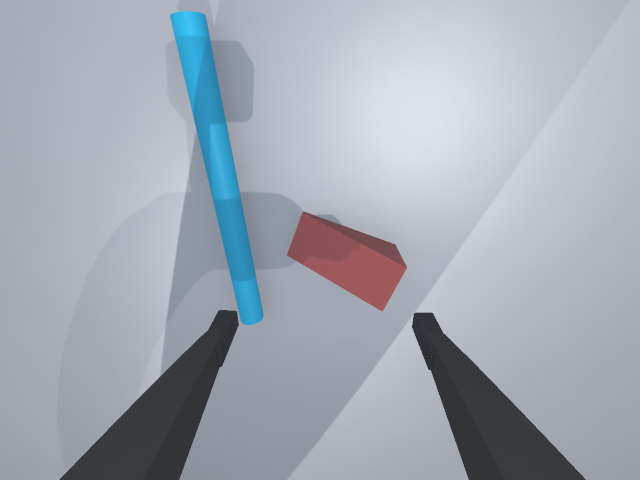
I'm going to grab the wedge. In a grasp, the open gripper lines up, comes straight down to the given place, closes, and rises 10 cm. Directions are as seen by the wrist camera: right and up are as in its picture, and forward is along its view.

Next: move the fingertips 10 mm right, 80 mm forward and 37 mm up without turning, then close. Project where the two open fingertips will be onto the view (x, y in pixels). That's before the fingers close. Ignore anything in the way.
[282, 238] and [392, 239]

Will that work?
No

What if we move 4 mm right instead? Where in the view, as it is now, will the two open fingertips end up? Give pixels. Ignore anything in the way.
[246, 318] and [420, 320]

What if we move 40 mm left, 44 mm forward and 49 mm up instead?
[191, 219] and [323, 220]
